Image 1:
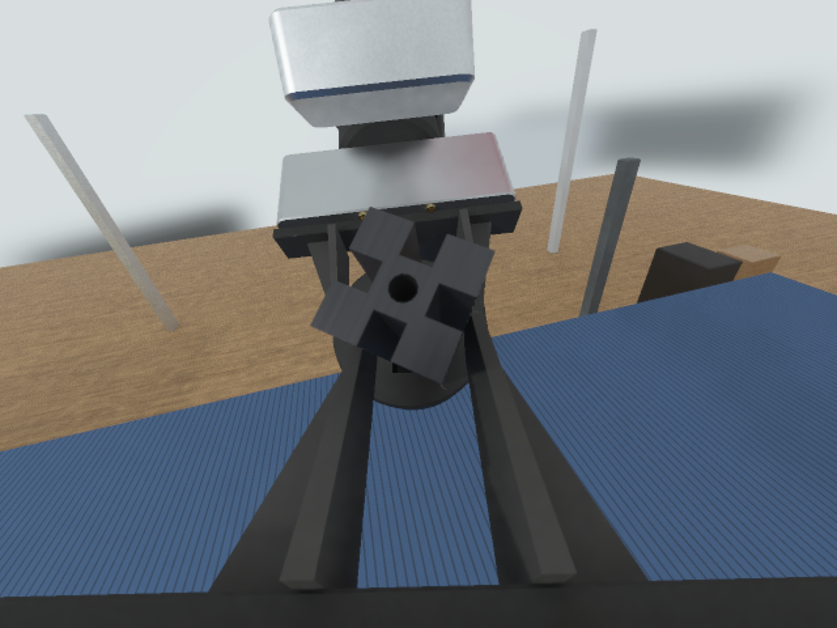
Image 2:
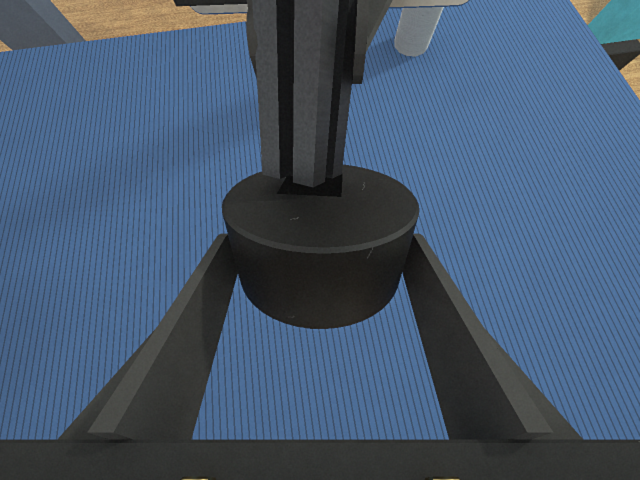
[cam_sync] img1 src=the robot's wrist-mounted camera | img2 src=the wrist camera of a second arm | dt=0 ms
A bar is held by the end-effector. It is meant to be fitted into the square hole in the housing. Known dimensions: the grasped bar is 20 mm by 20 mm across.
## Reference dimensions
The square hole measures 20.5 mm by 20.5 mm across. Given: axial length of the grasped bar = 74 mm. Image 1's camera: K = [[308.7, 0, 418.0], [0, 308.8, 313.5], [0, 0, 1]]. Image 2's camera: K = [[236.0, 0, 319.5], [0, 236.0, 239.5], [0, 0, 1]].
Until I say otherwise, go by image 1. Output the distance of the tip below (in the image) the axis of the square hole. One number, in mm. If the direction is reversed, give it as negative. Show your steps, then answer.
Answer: Tip at (428, 348), square hole at (419, 345)
Gap along the axis ≈ 2.2 mm
Pushed straight in, it lands at (428, 349)
Its miss has a component of 4.6 px toward the bottom of the picture
Scale that way ≈ 2.58 px/mm
Offset = 4.6 / 2.58 = 1.8 mm
=> 1.8

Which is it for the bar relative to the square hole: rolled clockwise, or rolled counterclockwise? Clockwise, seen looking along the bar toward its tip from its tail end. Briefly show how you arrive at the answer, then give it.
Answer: Across its tip, its midline runs from (417, 373) to (438, 324)
Matched to the square hole, that would run from (429, 375) to (427, 322)
So it's rolled about 25° clockwise
=> clockwise

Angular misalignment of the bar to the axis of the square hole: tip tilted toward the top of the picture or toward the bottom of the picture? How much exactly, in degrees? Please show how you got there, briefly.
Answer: Tip at (428, 348)
50 mm back along its center line: (416, 321)
If it were straight, that would be at (427, 301)
The difference has a component of 19.7 px toward the bottom of the picture
At about 4.36 px/mm, that's 19.7 / 4.36 = 4.5 mm
Its tail end leans asin(4.5 / 50) = 5° that way, so its tip points toward the top of the picture
=> 5 degrees up

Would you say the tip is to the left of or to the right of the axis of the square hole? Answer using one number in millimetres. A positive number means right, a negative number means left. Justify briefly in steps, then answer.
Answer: Tip at (428, 348), square hole at (419, 345)
Gap along the axis ≈ 2.2 mm
Pushed straight in, it lands at (428, 349)
Its miss has a component of 8.9 px right
Scale that way ≈ 2.62 px/mm
Offset = 8.9 / 2.62 = 3.4 mm
=> 3.4

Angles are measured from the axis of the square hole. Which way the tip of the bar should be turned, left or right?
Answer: It should be turned to the left.

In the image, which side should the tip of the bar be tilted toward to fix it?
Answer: Left

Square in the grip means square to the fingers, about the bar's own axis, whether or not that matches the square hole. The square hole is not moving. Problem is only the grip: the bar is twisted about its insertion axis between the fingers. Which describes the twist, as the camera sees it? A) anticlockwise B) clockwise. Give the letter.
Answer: B
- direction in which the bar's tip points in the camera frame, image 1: [0.08, 0.22, 0.97]
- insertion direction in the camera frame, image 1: [0.03, 0.31, 0.95]
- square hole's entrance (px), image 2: (312, 182)
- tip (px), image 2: (303, 174)
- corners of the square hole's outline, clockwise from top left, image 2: (289, 171), (342, 173), (341, 196), (276, 193)
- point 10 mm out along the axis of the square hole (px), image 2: (312, 153)
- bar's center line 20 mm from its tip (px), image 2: (305, 109)
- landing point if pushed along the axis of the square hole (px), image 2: (303, 180)

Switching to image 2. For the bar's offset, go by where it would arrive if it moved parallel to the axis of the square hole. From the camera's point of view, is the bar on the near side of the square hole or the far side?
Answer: The far side.
